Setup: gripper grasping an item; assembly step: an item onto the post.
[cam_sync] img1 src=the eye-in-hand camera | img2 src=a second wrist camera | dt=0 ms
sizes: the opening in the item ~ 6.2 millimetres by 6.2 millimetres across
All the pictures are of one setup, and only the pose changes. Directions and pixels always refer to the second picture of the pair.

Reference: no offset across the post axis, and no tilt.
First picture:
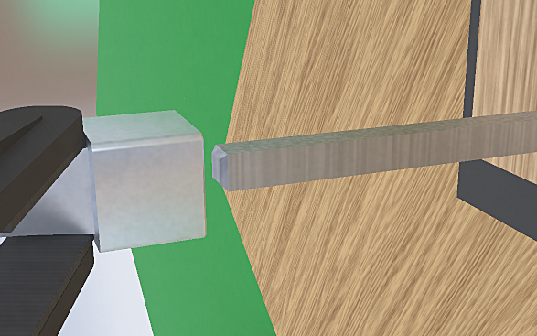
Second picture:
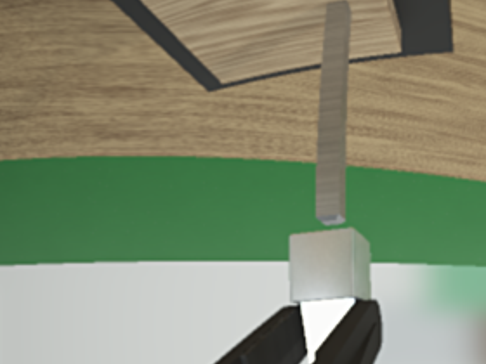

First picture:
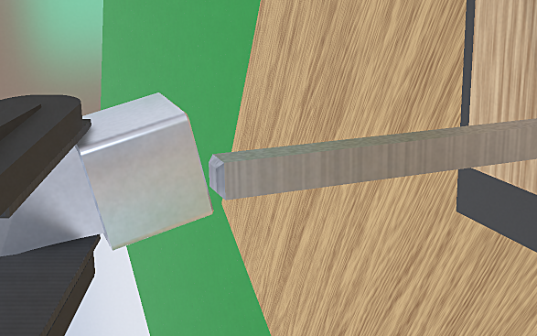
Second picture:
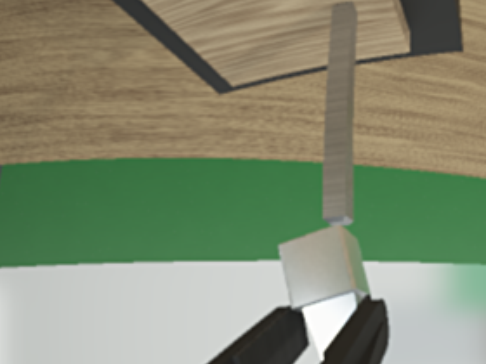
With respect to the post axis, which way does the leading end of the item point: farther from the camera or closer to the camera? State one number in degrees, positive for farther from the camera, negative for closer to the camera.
5
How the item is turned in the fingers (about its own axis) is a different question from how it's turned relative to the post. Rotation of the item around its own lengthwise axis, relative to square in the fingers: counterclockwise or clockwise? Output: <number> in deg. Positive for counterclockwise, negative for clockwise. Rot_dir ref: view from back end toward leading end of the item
0
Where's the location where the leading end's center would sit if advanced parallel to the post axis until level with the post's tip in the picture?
(318, 225)

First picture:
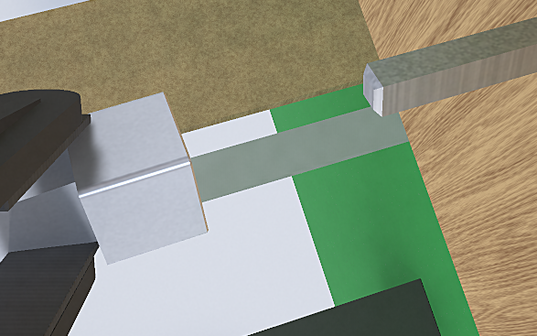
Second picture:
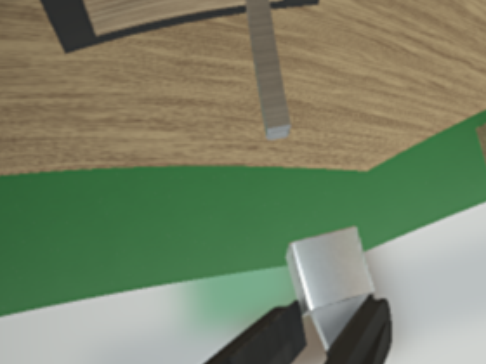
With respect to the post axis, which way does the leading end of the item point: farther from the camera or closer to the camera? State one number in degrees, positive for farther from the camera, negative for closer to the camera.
0
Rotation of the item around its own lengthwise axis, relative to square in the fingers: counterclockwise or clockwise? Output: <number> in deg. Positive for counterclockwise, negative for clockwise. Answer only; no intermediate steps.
-26
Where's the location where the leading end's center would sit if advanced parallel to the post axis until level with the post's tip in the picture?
(294, 132)

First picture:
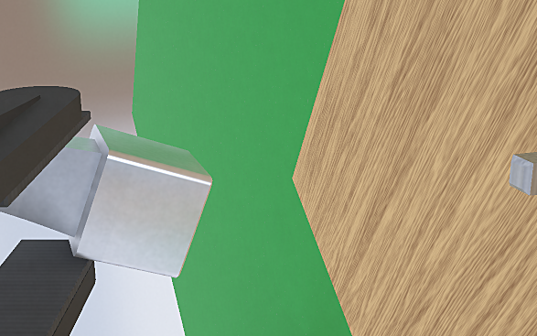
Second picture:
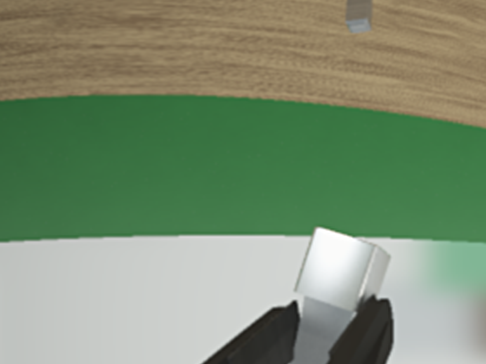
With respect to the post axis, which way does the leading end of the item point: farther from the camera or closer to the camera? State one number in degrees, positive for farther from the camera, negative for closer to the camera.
-5
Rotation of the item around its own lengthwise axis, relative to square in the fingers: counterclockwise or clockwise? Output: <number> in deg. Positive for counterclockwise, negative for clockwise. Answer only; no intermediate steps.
0
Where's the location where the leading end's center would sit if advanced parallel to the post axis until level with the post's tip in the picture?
(358, 28)

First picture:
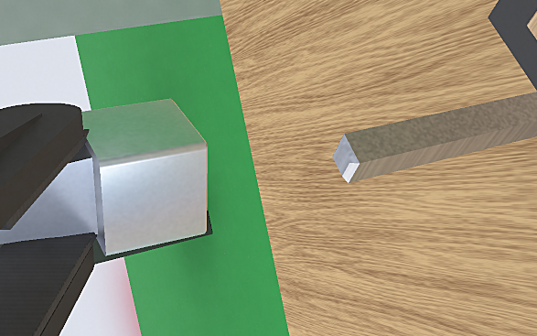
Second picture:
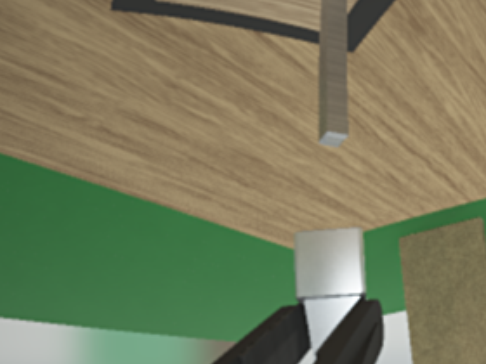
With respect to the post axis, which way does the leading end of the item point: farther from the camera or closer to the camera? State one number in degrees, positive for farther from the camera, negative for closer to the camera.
-1
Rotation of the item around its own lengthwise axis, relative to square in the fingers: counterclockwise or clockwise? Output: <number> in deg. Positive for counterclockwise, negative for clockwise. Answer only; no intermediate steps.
-13
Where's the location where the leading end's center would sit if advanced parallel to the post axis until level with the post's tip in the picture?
(327, 152)
